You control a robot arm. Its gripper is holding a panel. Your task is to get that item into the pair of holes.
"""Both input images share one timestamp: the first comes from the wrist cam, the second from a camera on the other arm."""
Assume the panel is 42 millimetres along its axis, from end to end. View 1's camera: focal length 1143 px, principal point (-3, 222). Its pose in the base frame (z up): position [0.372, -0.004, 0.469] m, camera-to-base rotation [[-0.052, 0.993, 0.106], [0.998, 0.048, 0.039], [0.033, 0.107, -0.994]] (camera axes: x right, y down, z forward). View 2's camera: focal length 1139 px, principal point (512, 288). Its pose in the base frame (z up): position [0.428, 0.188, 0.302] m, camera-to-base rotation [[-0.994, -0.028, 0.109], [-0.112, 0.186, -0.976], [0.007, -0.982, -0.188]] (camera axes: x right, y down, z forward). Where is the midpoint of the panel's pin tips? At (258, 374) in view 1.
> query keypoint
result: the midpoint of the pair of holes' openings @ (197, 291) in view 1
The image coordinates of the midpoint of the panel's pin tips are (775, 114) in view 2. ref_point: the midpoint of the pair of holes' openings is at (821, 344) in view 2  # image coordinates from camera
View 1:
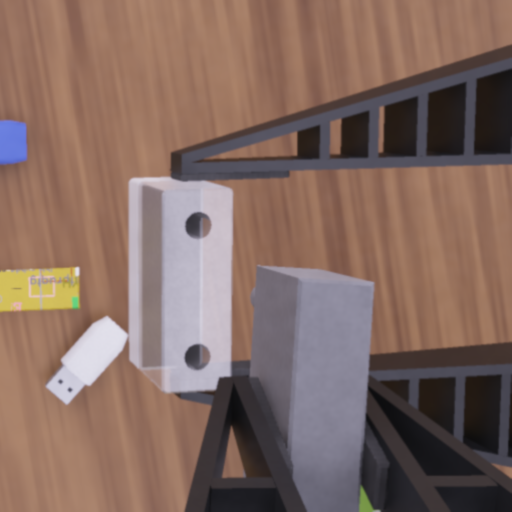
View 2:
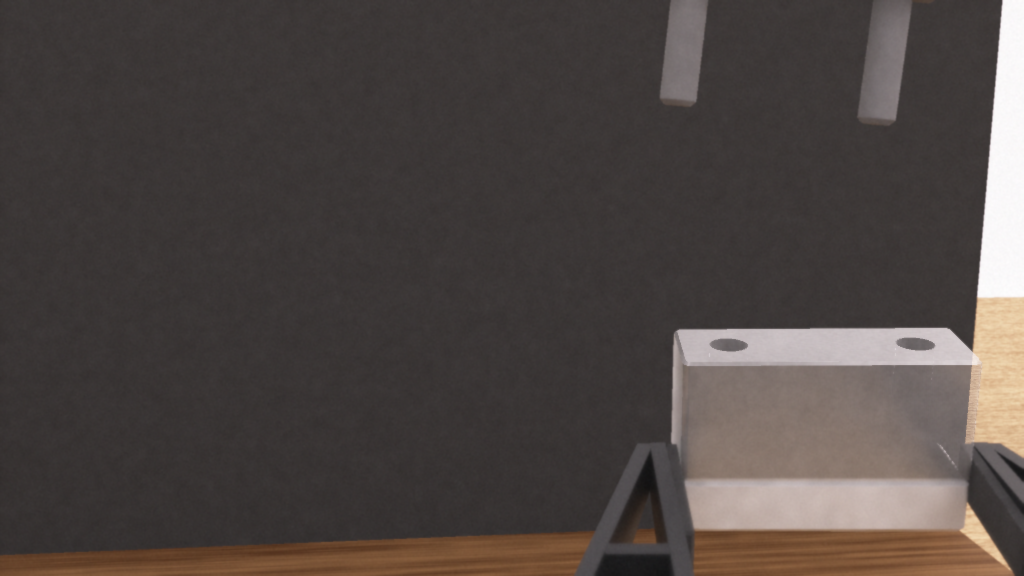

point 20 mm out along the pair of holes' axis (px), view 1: (236, 314)
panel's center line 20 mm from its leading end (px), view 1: (287, 397)
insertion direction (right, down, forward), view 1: [-0.14, -0.13, 0.98]
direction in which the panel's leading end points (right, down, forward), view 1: [0.03, -0.02, 1.00]
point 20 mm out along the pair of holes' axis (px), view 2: (831, 193)
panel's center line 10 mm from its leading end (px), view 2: (786, 31)
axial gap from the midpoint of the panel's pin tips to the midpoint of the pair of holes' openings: 30.0 mm
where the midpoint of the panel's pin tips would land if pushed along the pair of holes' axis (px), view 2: (764, 344)
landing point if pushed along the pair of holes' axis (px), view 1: (197, 332)
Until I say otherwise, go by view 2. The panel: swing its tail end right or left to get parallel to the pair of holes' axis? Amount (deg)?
left, 4°
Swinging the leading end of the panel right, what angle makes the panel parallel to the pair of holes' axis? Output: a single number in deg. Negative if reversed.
4
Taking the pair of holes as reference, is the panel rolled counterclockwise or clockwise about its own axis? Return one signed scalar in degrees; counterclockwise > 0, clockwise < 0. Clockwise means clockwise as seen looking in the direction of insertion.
-5
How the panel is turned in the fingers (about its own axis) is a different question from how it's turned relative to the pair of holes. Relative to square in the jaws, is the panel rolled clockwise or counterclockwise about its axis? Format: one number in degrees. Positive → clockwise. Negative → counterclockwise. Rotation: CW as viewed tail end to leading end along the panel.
4
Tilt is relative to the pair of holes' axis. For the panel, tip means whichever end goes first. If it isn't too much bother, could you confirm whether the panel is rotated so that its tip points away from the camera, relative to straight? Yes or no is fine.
No
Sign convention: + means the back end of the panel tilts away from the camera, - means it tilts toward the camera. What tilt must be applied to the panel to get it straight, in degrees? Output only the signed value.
-11
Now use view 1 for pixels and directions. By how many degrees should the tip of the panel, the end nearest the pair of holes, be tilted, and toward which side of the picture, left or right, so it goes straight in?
10° to the left
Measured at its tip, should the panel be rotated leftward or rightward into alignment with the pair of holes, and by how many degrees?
Leftward, 10°
